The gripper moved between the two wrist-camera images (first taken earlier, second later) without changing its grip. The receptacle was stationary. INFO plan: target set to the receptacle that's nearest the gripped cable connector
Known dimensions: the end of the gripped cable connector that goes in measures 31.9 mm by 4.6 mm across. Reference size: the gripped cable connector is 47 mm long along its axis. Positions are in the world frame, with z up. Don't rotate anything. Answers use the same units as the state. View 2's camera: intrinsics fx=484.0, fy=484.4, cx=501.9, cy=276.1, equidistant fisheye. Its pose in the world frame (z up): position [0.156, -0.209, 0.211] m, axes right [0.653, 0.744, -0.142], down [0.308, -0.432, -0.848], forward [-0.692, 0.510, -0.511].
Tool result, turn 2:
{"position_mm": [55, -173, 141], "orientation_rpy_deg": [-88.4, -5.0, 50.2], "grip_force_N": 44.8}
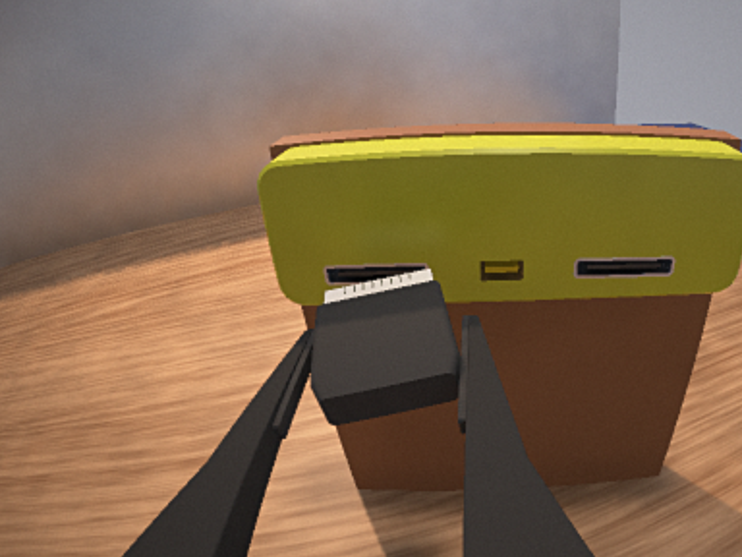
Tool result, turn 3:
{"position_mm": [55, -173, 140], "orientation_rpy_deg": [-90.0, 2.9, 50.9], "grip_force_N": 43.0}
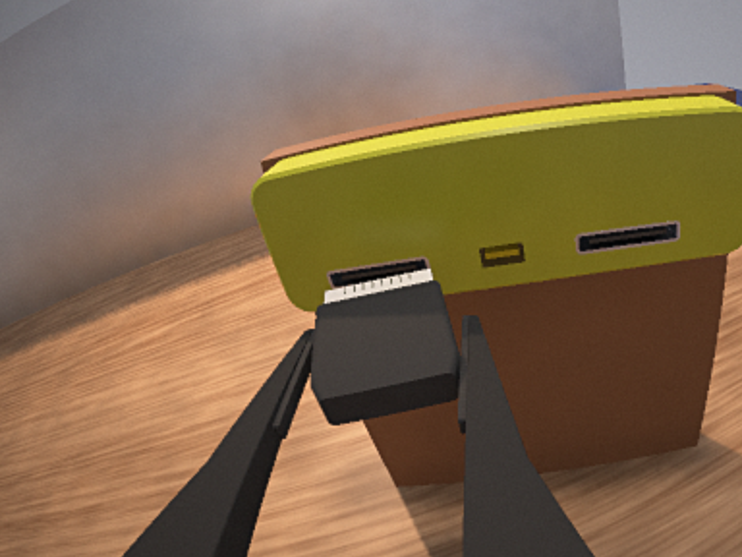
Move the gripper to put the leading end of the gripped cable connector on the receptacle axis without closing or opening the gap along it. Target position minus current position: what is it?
[-2, -3, -3]
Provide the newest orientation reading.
[-90.0, 2.9, 50.9]
